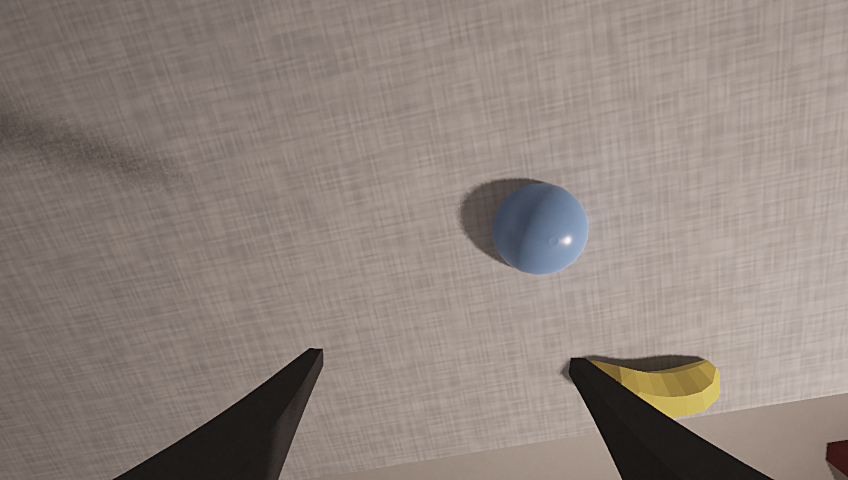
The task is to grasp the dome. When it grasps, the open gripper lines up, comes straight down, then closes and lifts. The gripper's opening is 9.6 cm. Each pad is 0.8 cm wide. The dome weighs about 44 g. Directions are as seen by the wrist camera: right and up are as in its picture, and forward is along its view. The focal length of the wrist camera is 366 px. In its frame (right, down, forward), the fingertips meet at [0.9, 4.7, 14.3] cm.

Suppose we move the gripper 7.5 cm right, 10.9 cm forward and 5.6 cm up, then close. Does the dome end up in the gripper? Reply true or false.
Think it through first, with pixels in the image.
Open fingertips: [475, 224] and [615, 229]
Their height above the table: 1.0 cm
Way in: clear.
The fingers overlap it by 2.3 cm from their tips.
Width at the pads: 6.2 cm
Once gripped, the pads press on it about 20° from head-on.
Weight: about 44 g
Center of mass: [543, 233], 0.4 cm horizontally from the middle of where it's gripped
The pads can hold that.
Answer: true
